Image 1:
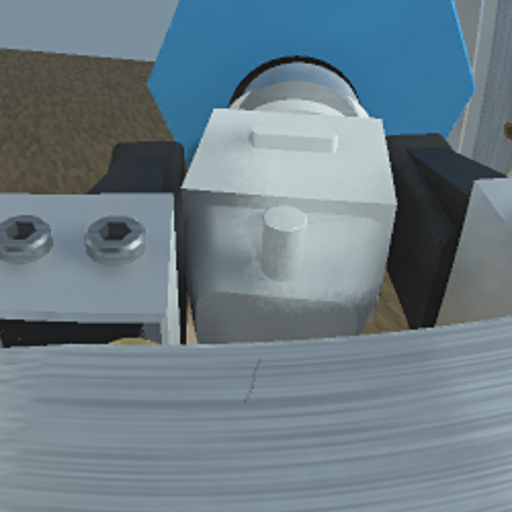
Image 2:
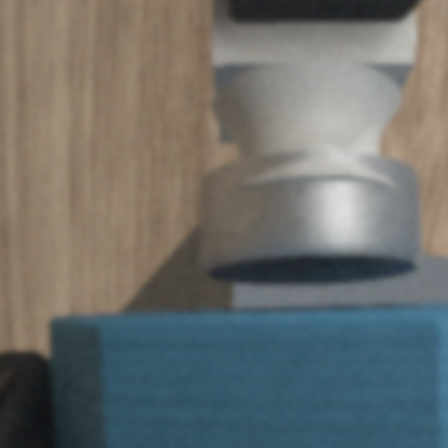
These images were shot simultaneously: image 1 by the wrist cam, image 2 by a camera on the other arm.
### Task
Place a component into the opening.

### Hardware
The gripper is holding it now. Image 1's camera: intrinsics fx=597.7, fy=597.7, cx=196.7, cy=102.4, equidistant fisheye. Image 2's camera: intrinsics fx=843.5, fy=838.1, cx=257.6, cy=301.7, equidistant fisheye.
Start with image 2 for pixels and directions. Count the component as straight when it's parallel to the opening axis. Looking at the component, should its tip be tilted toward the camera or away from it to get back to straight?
away
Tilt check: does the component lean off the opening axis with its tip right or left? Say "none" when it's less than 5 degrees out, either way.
none
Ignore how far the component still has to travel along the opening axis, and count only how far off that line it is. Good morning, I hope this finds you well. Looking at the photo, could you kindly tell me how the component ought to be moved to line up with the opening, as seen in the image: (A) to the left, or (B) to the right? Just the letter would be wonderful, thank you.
A
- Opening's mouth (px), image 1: (294, 119)
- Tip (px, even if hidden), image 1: (299, 119)
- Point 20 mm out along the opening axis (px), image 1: (302, 170)
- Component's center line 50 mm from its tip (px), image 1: (279, 296)
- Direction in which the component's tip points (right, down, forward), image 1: [0.19, -0.40, 0.90]
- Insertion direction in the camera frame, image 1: [0.08, -0.41, 0.91]
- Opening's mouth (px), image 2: (296, 308)
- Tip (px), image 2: (312, 272)
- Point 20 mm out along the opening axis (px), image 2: (290, 128)
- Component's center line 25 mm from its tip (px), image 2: (303, 59)
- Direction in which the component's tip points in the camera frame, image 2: [0.03, 0.99, -0.11]
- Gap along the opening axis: 3.9 mm
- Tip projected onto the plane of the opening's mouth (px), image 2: (313, 307)
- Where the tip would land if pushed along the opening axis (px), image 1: (297, 111)
